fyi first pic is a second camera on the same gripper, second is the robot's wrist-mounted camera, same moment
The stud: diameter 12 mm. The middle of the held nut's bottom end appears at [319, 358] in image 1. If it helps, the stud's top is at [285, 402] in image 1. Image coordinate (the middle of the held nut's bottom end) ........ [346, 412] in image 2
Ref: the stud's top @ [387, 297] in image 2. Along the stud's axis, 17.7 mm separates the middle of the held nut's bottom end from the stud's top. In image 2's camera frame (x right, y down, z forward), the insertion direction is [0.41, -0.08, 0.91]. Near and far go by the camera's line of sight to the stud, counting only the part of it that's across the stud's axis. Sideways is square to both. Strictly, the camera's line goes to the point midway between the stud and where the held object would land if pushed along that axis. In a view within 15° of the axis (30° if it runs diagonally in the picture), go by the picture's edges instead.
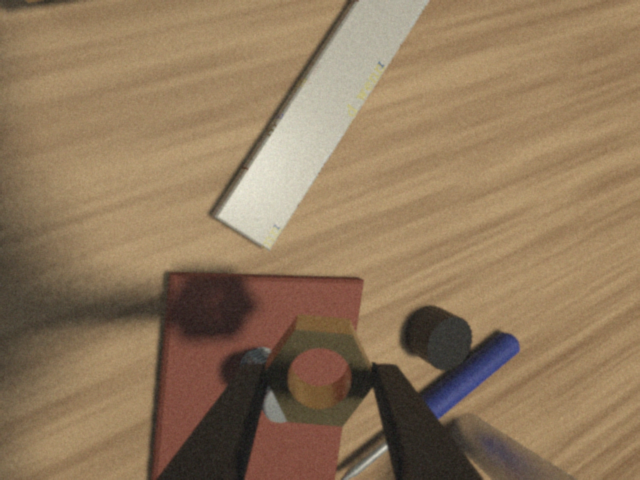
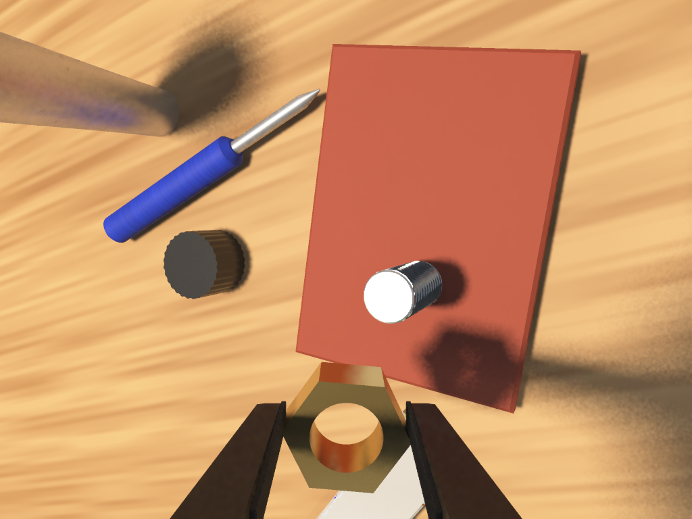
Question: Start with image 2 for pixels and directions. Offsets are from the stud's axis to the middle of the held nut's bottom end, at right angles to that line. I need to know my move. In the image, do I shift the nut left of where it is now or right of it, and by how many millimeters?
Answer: Right of it, 1.6 mm
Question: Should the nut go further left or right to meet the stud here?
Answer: right
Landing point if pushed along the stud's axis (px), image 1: [290, 330]
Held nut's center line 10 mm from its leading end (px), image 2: [346, 437]
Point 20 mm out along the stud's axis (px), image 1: [317, 446]
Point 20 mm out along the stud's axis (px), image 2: [349, 313]
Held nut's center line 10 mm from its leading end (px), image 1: [319, 378]
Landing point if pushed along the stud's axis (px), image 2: [380, 385]
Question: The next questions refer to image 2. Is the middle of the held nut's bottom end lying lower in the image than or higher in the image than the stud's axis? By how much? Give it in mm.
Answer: Lower, 19.5 mm
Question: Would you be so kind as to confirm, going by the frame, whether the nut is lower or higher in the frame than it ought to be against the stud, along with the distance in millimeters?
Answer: Lower, 19.5 mm
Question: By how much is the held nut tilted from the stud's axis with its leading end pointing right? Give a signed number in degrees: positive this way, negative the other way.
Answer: -24
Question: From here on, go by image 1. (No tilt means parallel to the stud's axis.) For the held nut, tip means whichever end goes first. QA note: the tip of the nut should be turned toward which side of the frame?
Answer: Left
